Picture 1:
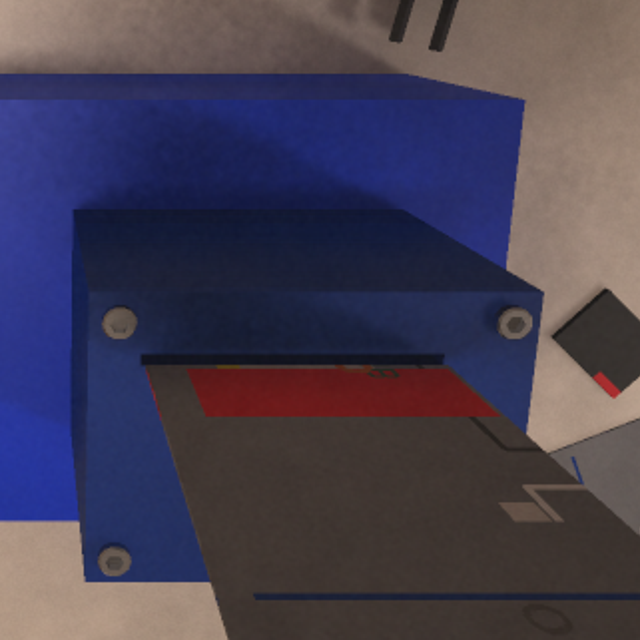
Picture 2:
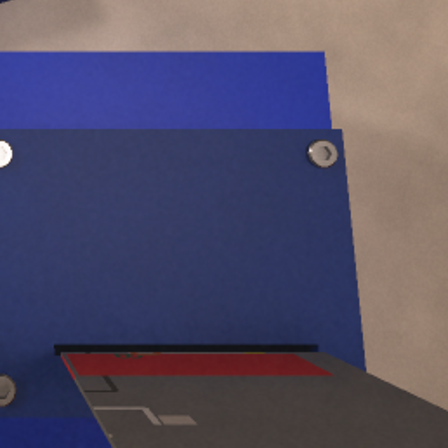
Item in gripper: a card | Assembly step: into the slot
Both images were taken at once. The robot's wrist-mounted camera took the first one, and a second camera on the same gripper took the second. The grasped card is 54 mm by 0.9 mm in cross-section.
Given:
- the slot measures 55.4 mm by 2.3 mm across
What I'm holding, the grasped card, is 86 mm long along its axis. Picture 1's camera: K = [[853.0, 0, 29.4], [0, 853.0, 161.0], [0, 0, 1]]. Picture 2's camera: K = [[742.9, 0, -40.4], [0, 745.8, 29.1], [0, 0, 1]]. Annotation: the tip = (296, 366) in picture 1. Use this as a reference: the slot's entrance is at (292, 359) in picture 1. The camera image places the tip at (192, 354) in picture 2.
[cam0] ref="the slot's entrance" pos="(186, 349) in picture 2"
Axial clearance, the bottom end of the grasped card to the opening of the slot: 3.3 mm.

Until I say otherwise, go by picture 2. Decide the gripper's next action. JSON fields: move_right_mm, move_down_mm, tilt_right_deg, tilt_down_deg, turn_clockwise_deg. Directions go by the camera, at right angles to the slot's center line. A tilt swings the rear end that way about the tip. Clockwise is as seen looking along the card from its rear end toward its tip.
{"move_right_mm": -0.2, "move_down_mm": -0.1, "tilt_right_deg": 0, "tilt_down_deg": 0, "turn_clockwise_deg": 0}
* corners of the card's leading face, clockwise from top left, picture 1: (153, 364), (440, 364), (439, 369), (153, 369)
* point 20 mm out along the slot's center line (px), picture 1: (329, 412)
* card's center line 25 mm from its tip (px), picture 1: (347, 438)
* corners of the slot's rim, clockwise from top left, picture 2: (54, 343), (317, 343), (318, 355), (54, 355)
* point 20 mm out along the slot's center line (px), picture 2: (219, 374)
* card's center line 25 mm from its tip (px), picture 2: (236, 387)
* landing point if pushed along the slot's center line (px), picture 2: (187, 350)
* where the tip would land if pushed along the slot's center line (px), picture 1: (291, 359)
